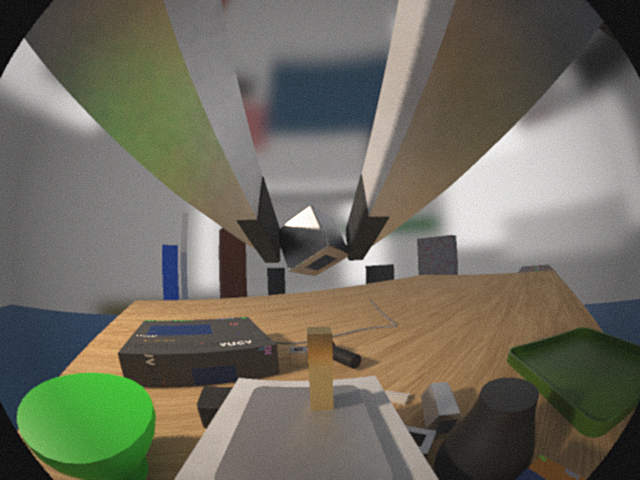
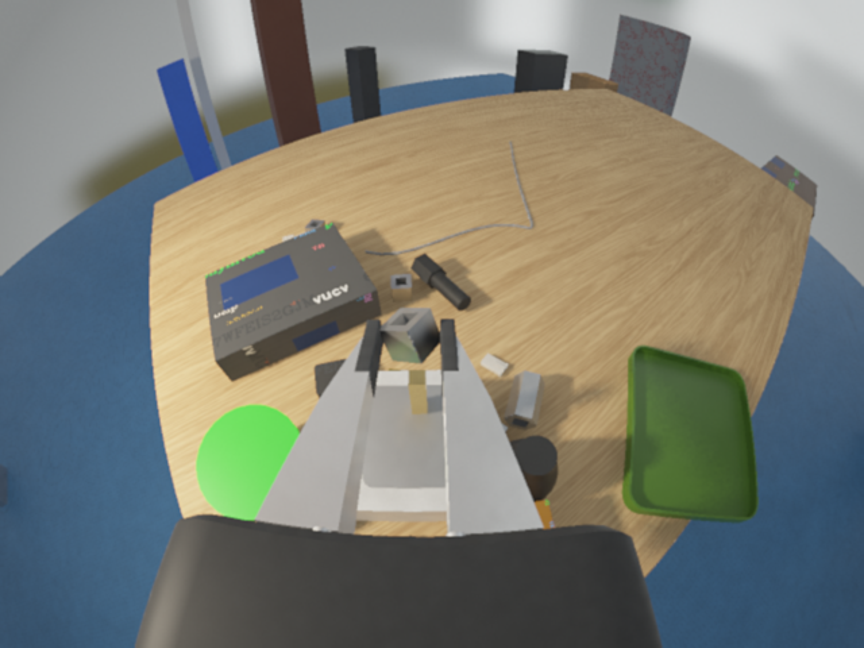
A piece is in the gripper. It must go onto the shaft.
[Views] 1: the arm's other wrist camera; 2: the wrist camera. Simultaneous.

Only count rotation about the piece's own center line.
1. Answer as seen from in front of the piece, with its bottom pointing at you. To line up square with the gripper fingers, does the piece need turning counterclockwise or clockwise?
Clockwise

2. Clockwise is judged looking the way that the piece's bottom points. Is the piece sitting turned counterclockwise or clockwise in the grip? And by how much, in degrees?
Clockwise, 34 degrees

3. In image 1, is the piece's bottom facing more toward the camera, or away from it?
Toward
